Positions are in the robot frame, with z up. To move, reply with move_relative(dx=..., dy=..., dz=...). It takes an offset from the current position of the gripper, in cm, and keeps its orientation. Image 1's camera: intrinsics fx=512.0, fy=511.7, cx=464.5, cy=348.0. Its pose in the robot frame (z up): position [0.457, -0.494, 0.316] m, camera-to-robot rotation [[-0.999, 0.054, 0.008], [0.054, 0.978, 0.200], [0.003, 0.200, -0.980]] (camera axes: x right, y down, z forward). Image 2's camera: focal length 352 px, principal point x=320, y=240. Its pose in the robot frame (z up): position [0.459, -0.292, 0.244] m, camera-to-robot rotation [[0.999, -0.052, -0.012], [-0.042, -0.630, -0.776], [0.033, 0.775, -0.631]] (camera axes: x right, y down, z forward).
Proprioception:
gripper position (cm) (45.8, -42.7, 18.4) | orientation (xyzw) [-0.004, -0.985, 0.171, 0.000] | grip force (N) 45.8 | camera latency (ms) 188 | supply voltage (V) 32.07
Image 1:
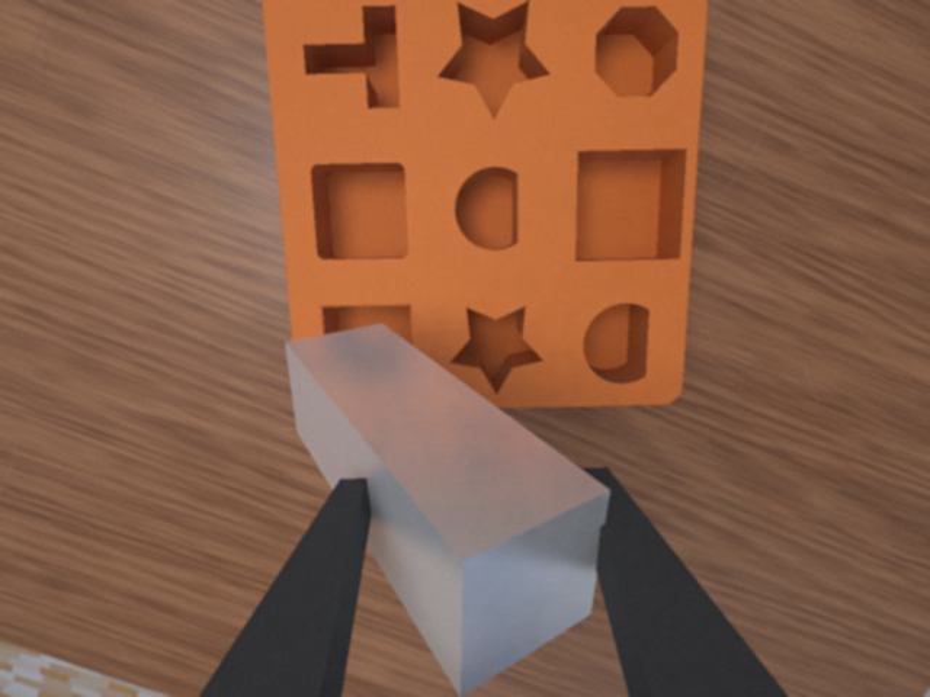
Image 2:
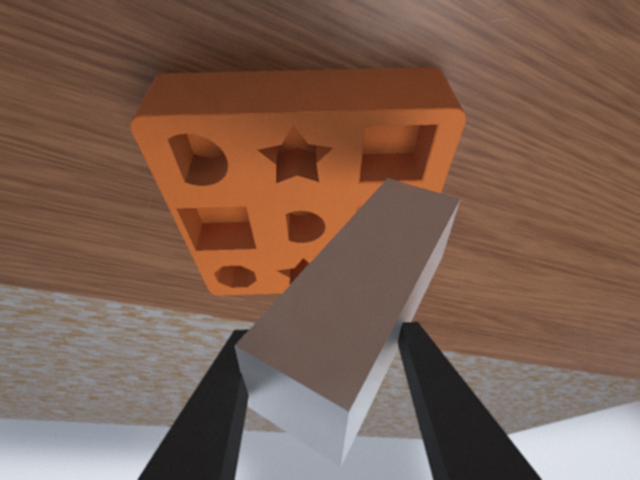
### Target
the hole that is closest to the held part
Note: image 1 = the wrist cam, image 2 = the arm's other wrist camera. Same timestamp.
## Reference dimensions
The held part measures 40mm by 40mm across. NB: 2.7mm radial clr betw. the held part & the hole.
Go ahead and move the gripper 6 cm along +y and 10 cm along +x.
move_relative(dx=10.0, dy=6.0, dz=0.0)
